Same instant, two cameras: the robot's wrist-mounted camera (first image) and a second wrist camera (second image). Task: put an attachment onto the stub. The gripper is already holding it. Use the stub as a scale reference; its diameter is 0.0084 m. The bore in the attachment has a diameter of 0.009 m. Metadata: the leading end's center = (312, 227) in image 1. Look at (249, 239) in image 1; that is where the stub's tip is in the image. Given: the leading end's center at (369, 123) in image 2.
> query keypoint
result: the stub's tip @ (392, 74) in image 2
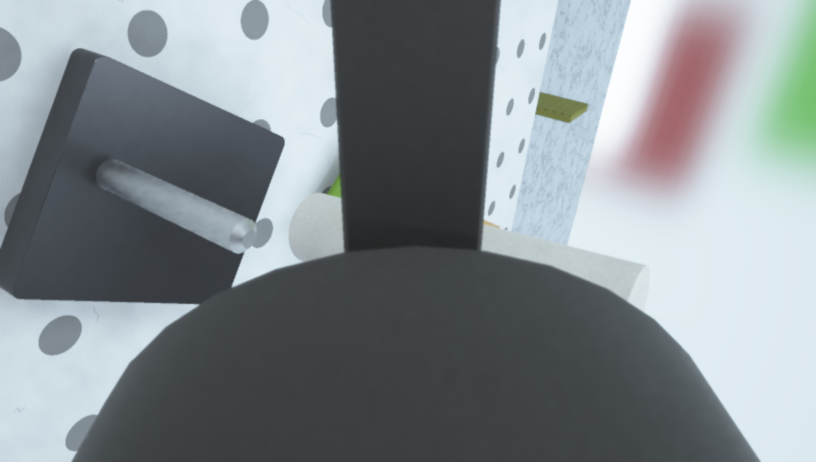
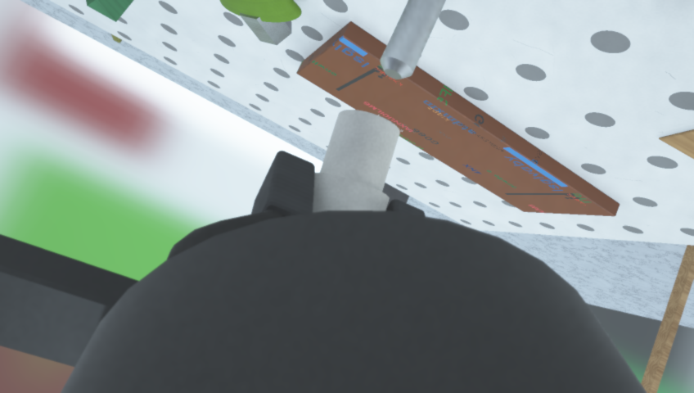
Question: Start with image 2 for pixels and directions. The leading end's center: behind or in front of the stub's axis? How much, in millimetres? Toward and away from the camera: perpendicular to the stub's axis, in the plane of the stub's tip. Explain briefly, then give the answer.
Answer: Image 2: leading end at (369, 123), stub at (392, 74)
Image 1: leading end at (312, 227), stub at (249, 239)
Let g be the gap along the axis, d the offset away from image 2's camera, and s the offset to the right in image 2
s ≈ -0.2 mm
In image 2 it looks 13.4 mm out along the axis: 0.91 g + 0.4 d = 13.4
In image 1 it looks -8.7 mm across the axis (down is positive): -0.83 d - 0.56 s = -8.7
Solving: g = 10.1 mm, d = 10.6 mm
Final answer: Behind, 10.6 mm
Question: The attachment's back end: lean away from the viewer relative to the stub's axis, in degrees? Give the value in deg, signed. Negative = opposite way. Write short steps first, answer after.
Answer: If it were straight, the attachment would be seen about 72° from end-on
It's seen about 73° from end-on
Its back end leans 73 - 72 = 1° away from the viewer, so its leading end points toward the viewer
Final answer: 1
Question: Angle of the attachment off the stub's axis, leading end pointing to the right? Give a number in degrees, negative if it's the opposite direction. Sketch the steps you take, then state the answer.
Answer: Leading end at (369, 123)
20 mm back along its center line: (346, 197)
If it were straight, that would be at (336, 193)
The difference has a component of 10.3 px to the right
At about 4.02 px/mm, that's 10.3 / 4.02 = 2.6 mm
Its back end leans asin(2.6 / 20) = 7° that way, so its leading end points to the left
Final answer: -7
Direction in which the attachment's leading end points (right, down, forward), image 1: [-0.83, -0.23, 0.51]
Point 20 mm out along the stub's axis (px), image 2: (358, 148)
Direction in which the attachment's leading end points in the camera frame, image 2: [0.29, -0.94, 0.15]
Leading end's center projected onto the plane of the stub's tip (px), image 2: (384, 89)
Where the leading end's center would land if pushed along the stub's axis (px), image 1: (281, 213)
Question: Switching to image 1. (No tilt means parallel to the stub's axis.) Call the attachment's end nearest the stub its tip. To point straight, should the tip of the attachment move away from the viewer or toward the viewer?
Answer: toward
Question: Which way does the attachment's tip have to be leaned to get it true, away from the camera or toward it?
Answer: Toward
